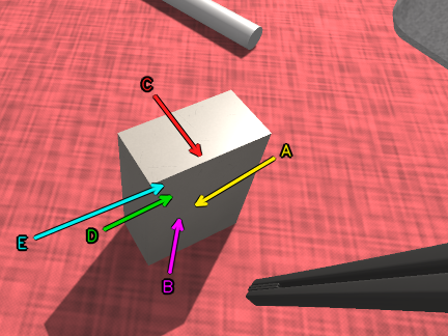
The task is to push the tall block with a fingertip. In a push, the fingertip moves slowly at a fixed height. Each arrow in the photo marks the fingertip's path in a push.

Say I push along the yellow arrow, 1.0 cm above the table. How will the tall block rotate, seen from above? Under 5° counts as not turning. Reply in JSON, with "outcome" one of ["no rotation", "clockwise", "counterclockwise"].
{"outcome": "no rotation"}
